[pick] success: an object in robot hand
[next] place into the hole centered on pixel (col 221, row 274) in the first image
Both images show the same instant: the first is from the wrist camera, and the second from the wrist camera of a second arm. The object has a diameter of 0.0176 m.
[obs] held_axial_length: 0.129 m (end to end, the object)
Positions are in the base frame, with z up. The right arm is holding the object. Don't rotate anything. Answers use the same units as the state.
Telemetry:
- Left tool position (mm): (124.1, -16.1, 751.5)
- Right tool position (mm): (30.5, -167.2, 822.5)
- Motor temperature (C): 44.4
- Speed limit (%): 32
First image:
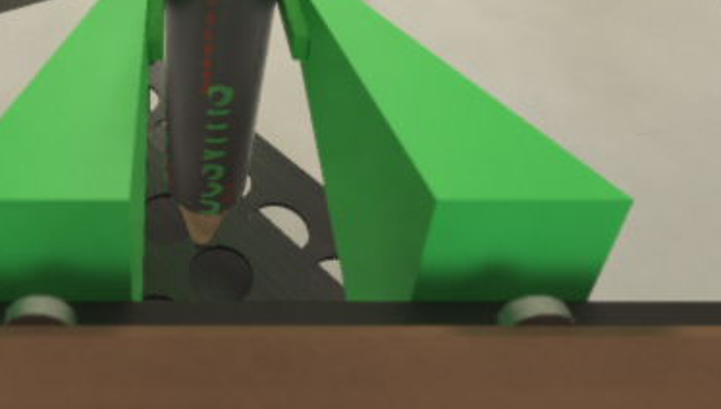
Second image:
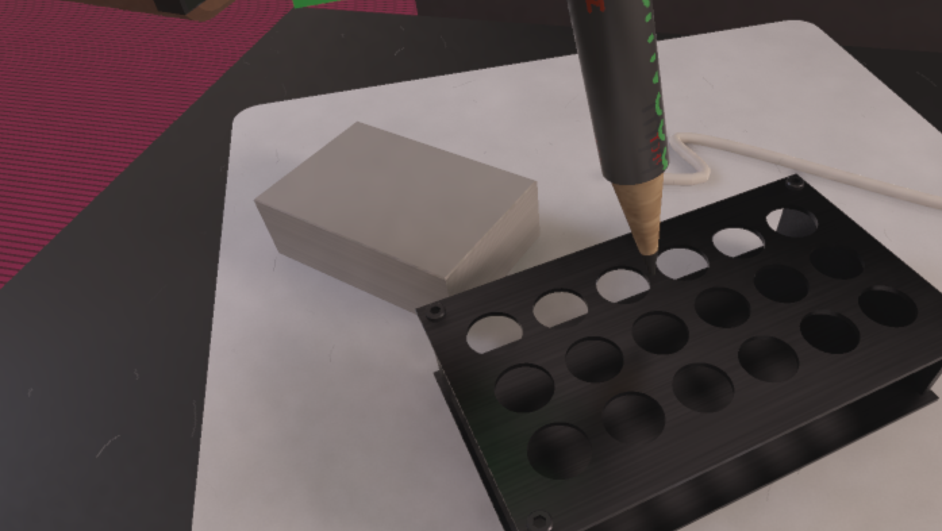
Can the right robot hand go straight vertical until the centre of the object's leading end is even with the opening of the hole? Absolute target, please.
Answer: (30.5, -167.2, 804.2)
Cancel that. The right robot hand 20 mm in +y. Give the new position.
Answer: (30.5, -147.2, 822.5)
